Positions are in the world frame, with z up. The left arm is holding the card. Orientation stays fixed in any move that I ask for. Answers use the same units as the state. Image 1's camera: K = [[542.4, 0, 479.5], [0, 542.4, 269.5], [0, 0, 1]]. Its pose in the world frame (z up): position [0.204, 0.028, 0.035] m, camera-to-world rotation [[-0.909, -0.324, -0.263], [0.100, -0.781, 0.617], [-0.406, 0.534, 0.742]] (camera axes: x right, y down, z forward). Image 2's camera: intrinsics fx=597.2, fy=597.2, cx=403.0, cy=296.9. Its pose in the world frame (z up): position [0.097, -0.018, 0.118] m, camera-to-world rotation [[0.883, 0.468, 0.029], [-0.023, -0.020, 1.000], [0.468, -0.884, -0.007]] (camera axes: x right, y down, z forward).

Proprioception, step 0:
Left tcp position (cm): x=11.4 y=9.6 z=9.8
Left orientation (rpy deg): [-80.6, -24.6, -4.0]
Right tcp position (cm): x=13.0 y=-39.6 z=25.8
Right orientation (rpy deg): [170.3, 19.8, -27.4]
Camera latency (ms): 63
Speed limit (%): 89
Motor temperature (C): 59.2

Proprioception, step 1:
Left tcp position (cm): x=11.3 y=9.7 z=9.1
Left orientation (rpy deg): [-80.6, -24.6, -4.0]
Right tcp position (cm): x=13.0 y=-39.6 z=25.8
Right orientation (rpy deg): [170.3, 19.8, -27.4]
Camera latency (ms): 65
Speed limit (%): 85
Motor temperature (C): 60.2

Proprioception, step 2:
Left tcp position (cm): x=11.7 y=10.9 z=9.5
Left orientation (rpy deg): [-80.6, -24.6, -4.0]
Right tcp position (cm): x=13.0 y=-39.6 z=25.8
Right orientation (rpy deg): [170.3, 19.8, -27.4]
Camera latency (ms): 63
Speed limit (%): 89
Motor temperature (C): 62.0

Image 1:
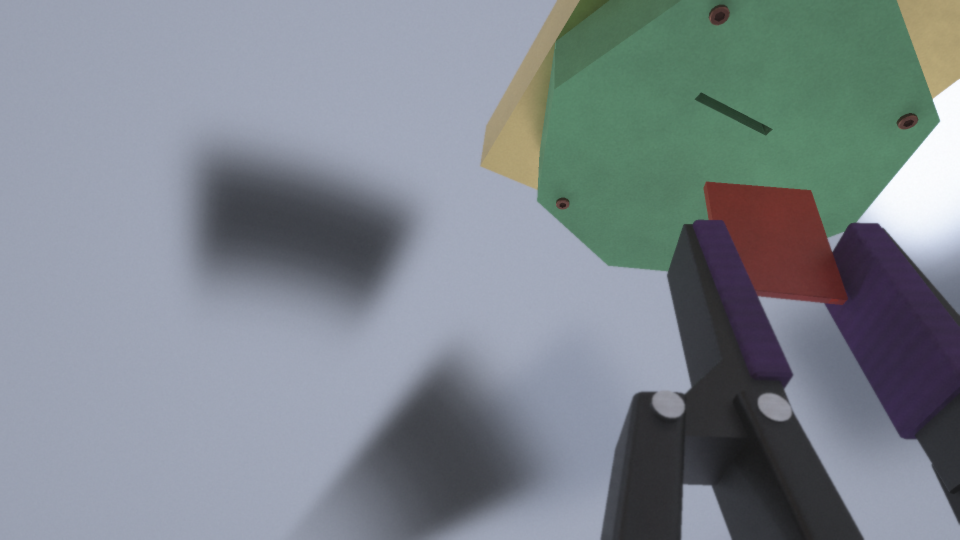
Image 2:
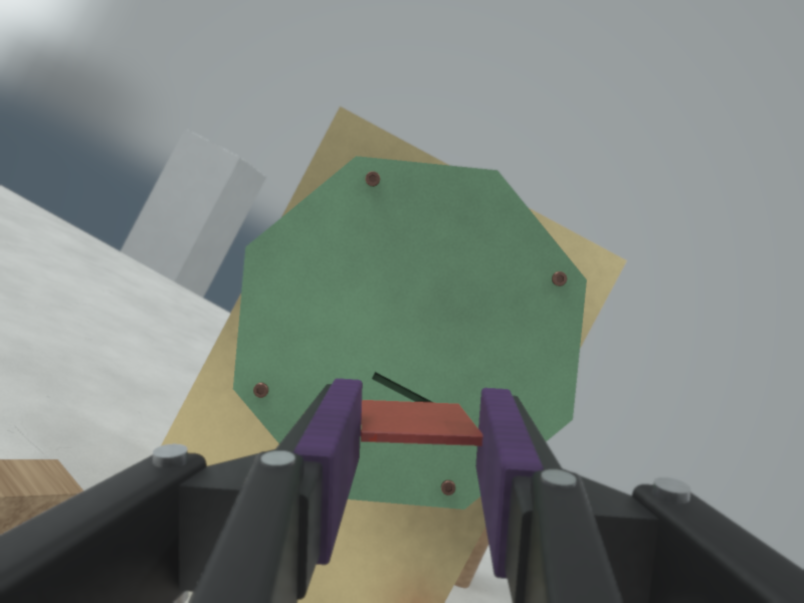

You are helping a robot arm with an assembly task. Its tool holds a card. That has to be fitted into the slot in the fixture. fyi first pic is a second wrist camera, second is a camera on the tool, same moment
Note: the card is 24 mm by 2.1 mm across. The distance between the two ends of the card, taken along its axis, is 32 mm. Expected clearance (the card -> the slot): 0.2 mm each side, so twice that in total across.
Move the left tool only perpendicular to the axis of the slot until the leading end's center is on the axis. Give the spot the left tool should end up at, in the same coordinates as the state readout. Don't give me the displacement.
x=11.9 y=10.9 z=9.4
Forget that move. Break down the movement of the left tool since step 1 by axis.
x=0.4 y=1.2 z=0.4
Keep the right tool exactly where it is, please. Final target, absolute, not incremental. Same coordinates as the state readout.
x=13.0 y=-39.6 z=25.8
